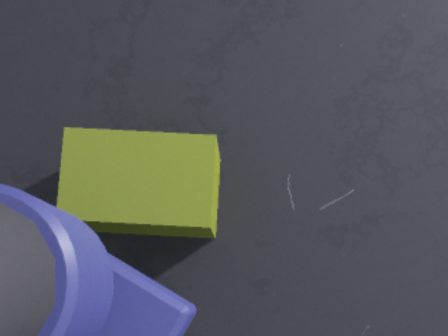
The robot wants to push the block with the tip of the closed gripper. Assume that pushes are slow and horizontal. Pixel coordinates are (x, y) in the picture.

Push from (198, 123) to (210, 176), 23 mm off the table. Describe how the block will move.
It slides, and turns clockwise by about 25° (seen from above).
